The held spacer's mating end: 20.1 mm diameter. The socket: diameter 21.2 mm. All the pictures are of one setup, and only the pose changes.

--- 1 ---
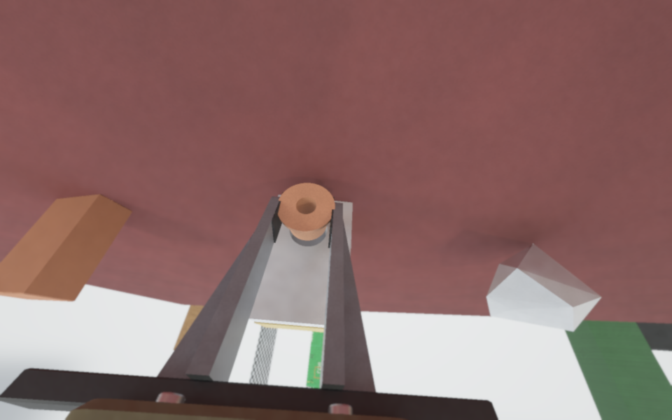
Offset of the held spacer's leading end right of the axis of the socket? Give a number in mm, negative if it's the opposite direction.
0
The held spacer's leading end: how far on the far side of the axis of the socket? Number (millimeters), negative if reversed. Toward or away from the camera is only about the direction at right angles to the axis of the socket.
0
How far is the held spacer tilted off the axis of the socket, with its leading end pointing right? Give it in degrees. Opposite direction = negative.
2
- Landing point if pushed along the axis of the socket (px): [308, 228]
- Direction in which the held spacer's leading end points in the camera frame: [-0.05, 0.53, 0.84]

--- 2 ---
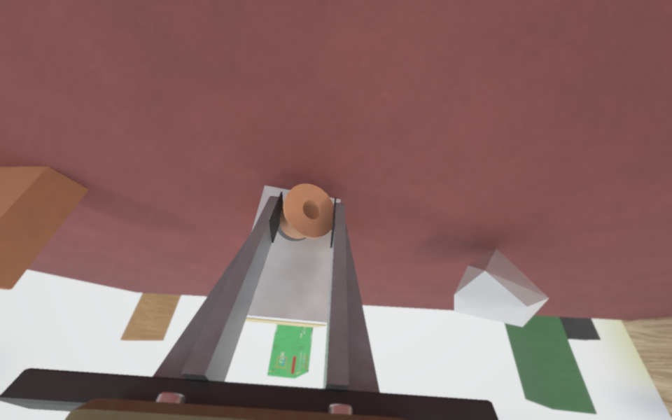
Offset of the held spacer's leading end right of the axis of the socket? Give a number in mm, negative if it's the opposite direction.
0
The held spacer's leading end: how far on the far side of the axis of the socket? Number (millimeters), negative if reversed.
0
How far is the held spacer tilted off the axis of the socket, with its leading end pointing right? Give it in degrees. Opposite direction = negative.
-21
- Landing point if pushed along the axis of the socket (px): [295, 223]
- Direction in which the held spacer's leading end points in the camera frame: [-0.56, 0.33, 0.76]

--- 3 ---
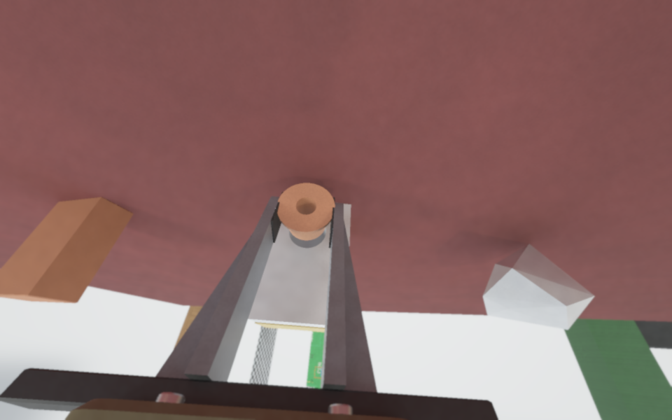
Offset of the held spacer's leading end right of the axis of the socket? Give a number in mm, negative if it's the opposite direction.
0
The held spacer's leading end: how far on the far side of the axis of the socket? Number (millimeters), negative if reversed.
0
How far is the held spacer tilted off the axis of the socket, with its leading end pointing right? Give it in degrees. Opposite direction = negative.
0
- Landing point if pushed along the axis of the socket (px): [307, 230]
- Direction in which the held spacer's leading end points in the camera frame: [-0.08, 0.52, 0.85]

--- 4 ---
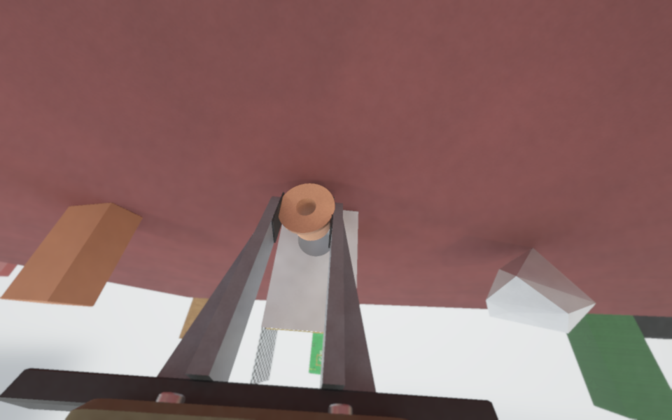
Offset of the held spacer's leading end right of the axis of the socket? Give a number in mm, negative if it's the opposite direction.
-2
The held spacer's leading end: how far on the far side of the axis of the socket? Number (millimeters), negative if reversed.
4
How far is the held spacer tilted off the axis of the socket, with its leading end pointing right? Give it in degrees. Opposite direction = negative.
10
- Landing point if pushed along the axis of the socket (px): [312, 232]
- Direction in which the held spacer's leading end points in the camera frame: [0.09, 0.50, 0.86]

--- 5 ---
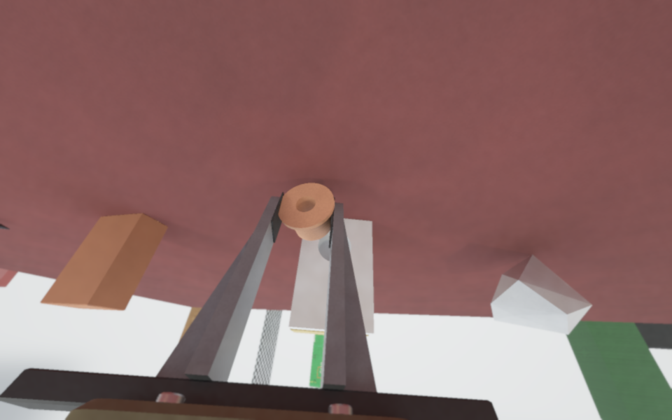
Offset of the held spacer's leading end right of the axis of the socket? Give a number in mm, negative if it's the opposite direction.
-13
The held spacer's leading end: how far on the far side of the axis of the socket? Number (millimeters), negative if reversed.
0
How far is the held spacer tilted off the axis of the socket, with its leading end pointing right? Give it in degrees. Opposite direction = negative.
13
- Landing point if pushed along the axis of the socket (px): [313, 243]
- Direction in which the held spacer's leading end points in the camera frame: [0.15, 0.60, 0.78]

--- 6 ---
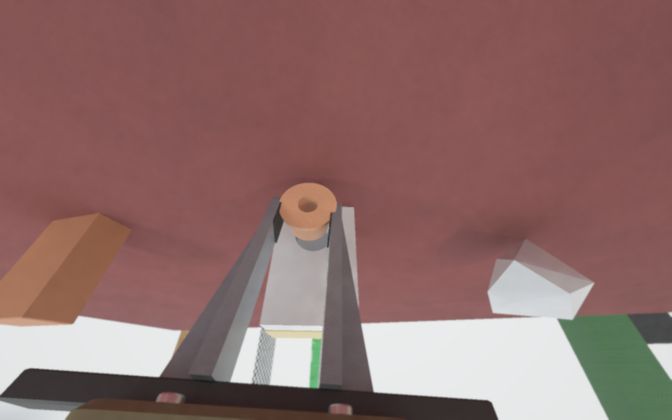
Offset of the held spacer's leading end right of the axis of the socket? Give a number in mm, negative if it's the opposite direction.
-2
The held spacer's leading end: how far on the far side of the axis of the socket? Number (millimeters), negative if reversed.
0
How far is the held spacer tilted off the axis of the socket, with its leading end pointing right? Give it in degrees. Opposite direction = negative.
2
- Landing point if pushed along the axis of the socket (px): [310, 234]
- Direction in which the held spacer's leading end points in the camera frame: [-0.05, 0.59, 0.81]

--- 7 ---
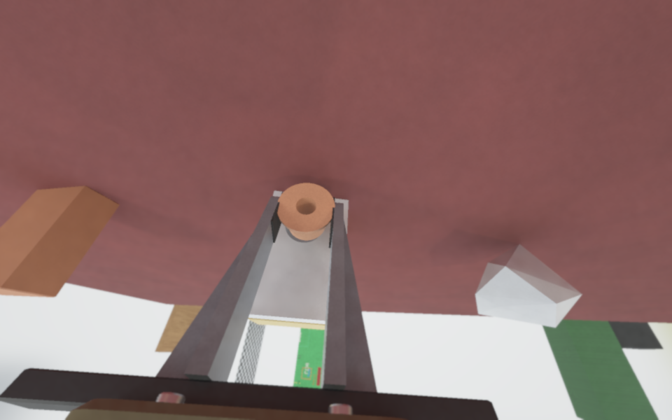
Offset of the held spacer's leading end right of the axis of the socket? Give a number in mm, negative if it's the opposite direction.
1
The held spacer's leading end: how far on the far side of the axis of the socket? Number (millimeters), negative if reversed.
-2
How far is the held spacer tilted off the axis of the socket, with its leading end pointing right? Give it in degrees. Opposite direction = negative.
3
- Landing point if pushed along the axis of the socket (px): [307, 227]
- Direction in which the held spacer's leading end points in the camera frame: [-0.08, 0.52, 0.85]

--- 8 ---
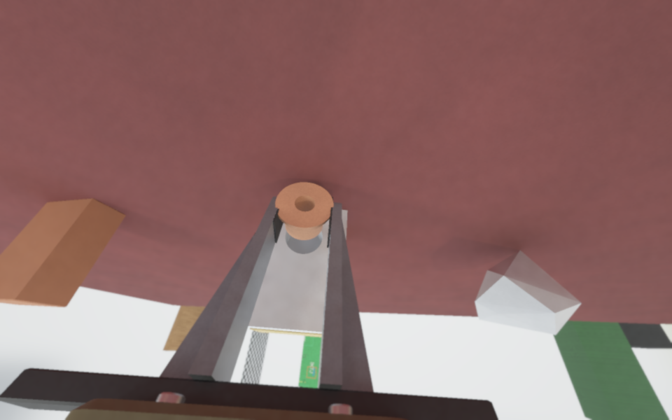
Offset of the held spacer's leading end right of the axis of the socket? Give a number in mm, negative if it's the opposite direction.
0
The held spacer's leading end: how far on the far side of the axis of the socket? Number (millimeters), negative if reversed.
2
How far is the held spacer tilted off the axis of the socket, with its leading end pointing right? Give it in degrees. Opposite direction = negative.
-2
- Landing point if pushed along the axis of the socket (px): [304, 233]
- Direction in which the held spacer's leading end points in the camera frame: [-0.13, 0.60, 0.79]
